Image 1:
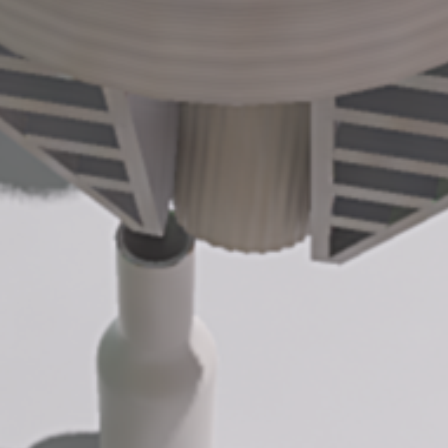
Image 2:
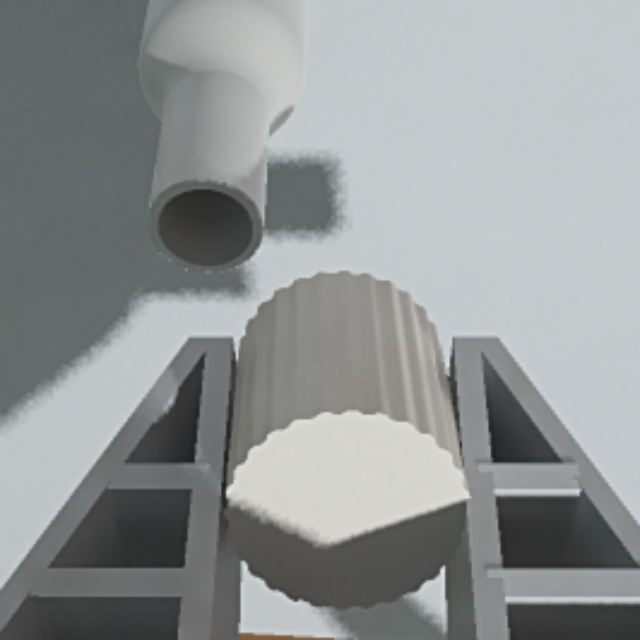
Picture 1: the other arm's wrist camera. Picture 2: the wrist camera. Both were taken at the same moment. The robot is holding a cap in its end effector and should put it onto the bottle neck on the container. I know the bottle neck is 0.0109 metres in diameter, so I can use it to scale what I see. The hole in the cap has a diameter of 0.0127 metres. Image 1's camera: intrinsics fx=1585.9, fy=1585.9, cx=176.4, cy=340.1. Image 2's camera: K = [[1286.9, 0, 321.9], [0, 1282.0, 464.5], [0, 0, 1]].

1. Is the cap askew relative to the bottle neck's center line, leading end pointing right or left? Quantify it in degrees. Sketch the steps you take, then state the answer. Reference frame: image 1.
Leading end at (245, 209)
10 mm back along its center line: (254, 141)
If it were straight, that would be at (248, 153)
The difference has a component of 5.4 px right
At about 8.46 px/mm, that's 5.4 / 8.46 = 0.6 mm
Its rear end leans asin(0.6 / 10) = 3° that way, so its leading end points left
Answer: 3° left
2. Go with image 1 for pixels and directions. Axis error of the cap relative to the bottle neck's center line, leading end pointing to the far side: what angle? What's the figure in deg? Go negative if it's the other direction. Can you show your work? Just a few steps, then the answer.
If it were straight, the cap would be seen about 41° from end-on
It's seen about 55° from end-on
Its rear end leans 55 - 41 = 14° to the far side, so its leading end points to the near side
Answer: -14
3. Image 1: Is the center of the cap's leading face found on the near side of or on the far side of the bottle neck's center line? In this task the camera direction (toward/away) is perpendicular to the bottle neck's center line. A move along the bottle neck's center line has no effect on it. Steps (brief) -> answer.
Image 1: leading end at (245, 209), bottle neck at (155, 236)
Image 2: leading end at (339, 364), bottle neck at (205, 228)
Let g be the gap along the axis, d the offset away from image 1's camera, and s the offset to the right in image 1
s ≈ 11.3 mm
In image 1 it looks 3.2 mm out along the axis: 0.64 g + 0.77 d - 0.03 s = 3.2
In image 2 it looks 10.3 mm out along the axis: 0.61 g - 0.74 d - 0.27 s = 10.3
Solving: g = 13.7 mm, d = -6.8 mm
Answer: near side
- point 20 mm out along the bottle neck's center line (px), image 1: (154, 130)
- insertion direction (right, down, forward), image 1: [-0.01, 0.59, 0.81]
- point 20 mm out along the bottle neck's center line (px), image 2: (189, 376)
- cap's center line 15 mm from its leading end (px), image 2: (344, 457)
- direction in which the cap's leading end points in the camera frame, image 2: [-0.01, -0.56, 0.83]
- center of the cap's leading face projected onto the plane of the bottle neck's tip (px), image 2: (339, 266)
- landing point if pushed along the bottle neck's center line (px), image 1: (241, 278)
